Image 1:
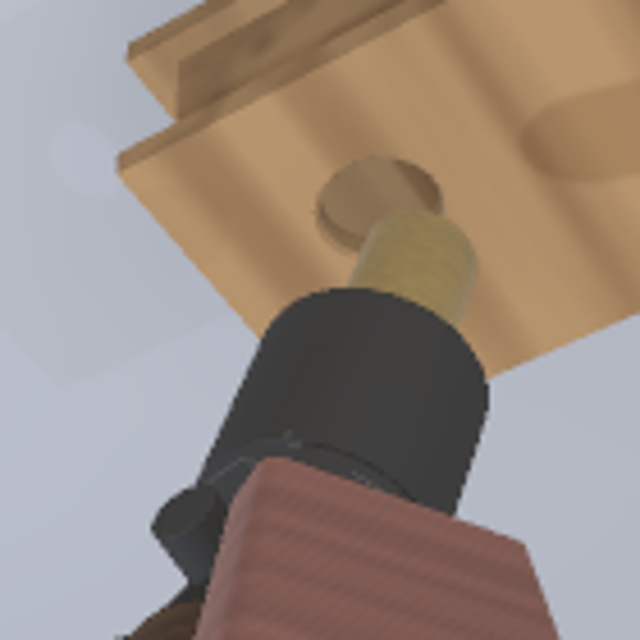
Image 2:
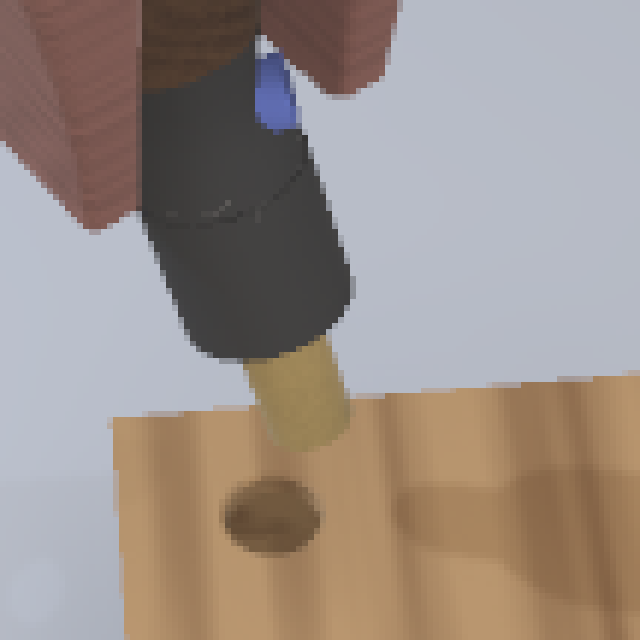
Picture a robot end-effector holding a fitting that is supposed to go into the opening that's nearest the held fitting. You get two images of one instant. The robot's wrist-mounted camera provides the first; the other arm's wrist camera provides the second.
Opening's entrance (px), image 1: [381, 211]
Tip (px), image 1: [422, 255]
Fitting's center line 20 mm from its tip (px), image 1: [346, 448]
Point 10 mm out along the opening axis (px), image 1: [386, 303]
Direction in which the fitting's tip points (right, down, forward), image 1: [0.28, -0.67, 0.69]
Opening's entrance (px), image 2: [273, 513]
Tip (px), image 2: [310, 423]
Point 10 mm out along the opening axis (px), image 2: [267, 444]
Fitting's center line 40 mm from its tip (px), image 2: [173, 39]
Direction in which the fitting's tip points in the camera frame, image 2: [0.22, 0.60, 0.77]
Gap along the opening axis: 10 mm
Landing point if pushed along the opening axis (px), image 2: [315, 491]
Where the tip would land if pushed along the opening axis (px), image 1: [415, 166]
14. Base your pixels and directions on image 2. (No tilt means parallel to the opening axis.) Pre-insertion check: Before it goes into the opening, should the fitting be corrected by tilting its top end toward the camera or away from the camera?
Its top end should be tilted 11° toward the camera.
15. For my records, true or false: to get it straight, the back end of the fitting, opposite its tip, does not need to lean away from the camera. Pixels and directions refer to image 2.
True
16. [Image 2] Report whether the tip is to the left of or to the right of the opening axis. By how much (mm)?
Right, 4 mm
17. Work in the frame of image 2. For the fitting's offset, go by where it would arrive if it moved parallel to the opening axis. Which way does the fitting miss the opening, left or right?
right
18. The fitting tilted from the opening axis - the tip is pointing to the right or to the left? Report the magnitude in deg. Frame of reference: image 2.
Right, 13 deg
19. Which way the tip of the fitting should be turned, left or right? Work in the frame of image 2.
It should be turned to the left.
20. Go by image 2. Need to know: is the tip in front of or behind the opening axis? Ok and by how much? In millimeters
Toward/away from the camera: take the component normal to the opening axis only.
Behind, 2 mm
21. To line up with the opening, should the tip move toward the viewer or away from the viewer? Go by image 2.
Toward
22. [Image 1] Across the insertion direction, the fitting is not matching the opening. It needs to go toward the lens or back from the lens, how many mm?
Back from the lens, 4 mm.
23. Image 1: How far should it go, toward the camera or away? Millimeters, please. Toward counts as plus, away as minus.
-4 mm
